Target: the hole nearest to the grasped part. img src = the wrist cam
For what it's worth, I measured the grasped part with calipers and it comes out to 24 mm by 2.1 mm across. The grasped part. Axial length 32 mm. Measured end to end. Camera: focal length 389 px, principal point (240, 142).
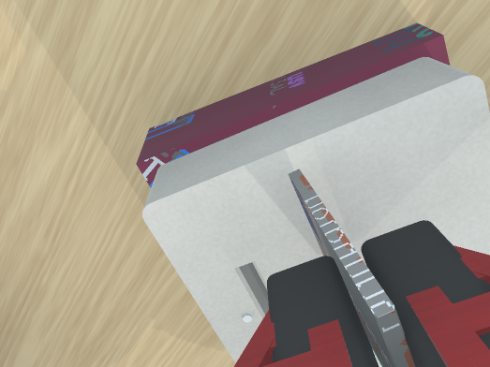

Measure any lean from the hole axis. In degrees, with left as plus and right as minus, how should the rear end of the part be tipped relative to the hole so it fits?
+7°
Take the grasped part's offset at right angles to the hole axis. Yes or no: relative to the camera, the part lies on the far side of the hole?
No
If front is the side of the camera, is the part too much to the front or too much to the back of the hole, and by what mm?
Too much to the front, 21 mm.
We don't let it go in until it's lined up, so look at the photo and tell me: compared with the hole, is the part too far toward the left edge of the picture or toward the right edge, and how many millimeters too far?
Toward the right edge, 12 mm
